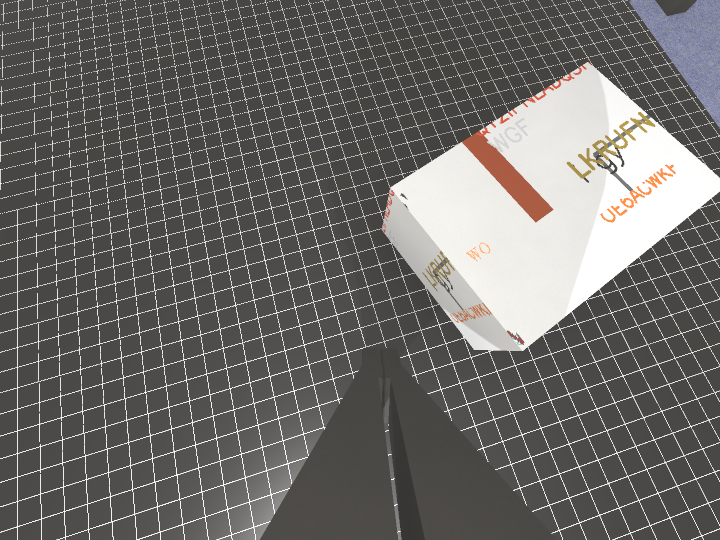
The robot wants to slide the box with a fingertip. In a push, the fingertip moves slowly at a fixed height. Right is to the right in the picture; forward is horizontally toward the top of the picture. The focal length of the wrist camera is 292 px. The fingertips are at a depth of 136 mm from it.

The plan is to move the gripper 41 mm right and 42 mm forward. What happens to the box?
It slides along with almost no turn.

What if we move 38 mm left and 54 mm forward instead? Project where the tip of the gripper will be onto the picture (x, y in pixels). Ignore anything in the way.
[302, 256]

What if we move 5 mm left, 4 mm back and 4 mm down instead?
[368, 375]
